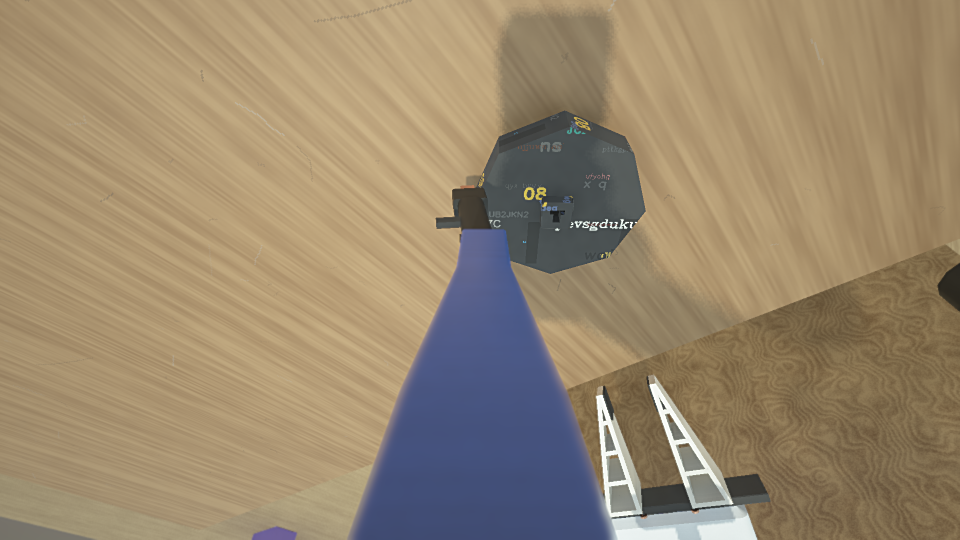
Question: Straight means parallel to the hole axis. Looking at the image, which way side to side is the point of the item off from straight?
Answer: Left
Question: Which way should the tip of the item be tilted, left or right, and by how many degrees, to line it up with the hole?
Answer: Right, 9 degrees
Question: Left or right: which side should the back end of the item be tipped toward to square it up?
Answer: Left
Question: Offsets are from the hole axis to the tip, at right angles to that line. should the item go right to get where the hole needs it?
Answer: yes
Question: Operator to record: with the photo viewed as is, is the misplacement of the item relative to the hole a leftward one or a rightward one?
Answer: Leftward
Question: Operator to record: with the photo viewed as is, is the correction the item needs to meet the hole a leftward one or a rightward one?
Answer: Rightward
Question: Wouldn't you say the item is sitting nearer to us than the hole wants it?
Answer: Yes
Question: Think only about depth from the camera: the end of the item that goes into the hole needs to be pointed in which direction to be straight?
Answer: Toward the camera
